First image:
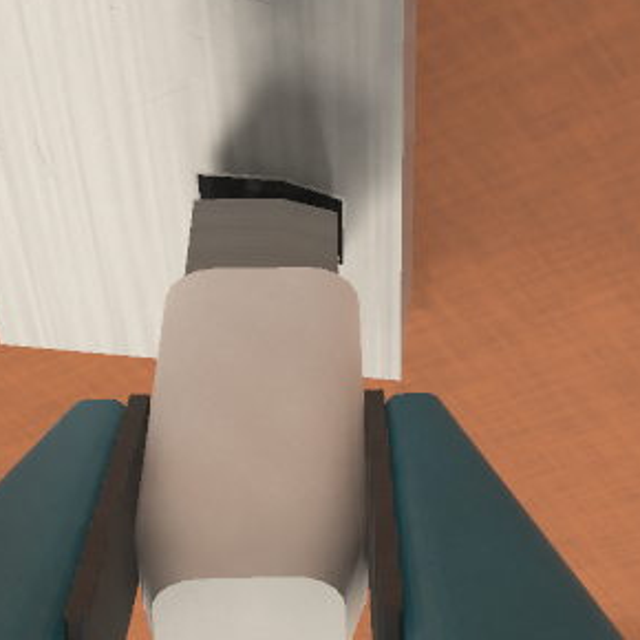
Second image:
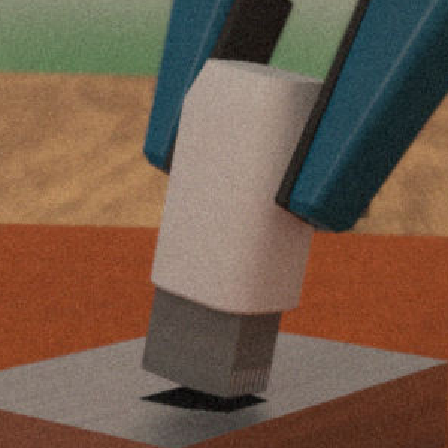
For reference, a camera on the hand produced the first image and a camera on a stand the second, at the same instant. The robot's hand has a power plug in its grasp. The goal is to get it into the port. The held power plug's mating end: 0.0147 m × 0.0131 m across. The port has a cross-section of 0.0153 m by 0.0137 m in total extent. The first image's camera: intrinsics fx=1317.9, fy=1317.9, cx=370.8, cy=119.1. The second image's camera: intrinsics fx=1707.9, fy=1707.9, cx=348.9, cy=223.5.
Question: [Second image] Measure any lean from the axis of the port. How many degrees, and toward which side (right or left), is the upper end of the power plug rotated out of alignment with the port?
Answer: 9.6° to the right
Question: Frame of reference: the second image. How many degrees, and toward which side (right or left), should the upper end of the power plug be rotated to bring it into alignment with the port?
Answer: 9.6° to the left
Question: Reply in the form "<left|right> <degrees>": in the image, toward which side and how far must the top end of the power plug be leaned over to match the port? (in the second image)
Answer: left 9.6
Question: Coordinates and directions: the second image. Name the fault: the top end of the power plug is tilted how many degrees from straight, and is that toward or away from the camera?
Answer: 2.4 degrees toward the camera
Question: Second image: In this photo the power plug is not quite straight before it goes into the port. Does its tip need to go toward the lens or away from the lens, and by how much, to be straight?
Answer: Toward the lens, 2.4°
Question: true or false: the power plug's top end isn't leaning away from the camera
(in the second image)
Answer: true
